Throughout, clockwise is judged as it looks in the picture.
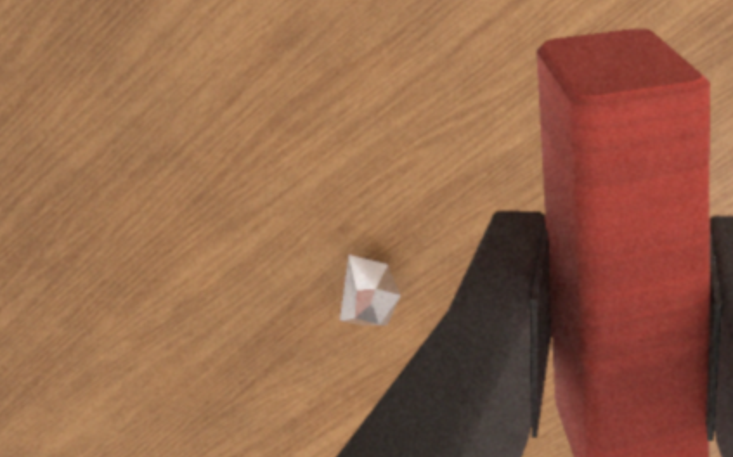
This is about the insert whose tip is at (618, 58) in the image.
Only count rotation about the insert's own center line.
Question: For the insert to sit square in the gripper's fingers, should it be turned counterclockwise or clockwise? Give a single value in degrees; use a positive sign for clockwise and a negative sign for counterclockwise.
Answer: 18
